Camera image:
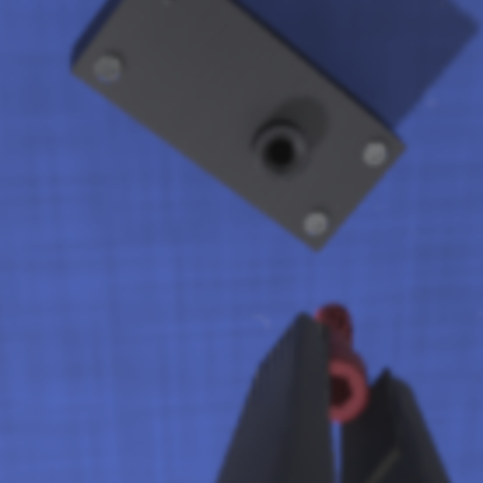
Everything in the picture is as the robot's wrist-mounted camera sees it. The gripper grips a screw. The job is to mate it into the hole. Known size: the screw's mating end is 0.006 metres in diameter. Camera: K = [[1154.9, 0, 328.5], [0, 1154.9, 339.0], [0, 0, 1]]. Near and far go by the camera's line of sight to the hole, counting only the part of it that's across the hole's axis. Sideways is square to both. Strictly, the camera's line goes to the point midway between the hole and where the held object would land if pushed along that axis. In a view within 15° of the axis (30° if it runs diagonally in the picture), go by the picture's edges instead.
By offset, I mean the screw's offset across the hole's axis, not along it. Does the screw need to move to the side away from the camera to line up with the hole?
No
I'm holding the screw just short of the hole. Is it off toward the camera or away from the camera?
It's off away from the camera.
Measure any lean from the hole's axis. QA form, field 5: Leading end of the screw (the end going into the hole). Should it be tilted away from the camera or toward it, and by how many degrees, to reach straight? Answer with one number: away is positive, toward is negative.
-11°
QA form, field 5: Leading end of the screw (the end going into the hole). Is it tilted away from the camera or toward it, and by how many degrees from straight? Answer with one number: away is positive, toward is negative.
11°
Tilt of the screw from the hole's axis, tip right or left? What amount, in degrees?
Right, 6°
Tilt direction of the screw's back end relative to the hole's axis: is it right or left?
Left
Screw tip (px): (333,320)
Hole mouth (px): (282,154)
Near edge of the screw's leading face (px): (326,303)
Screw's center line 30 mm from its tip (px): (334,389)
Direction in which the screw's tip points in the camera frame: [0.00, -0.32, 0.95]
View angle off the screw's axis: 18°
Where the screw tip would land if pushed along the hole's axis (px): (269,173)
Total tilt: 13°
